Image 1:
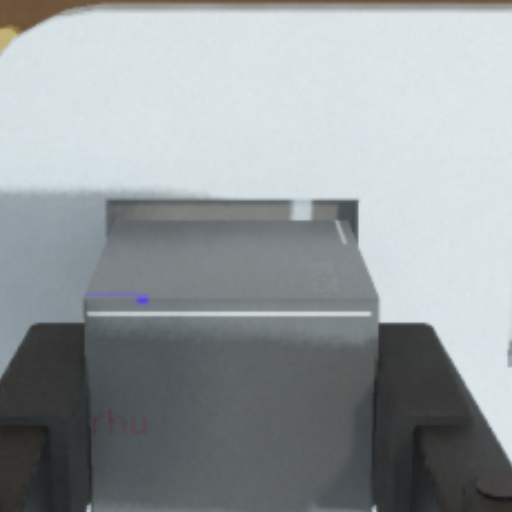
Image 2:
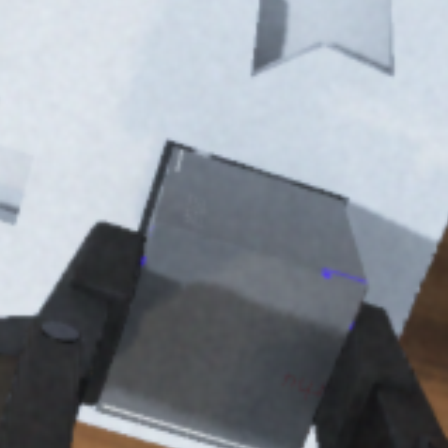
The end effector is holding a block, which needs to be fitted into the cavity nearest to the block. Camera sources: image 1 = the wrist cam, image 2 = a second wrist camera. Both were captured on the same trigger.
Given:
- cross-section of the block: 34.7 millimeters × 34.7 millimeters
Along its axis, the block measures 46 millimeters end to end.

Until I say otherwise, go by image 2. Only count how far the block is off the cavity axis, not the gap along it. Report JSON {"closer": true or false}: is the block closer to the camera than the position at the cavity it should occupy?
{"closer": true}
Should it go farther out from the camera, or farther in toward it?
Farther out from the camera, 1.2 mm.
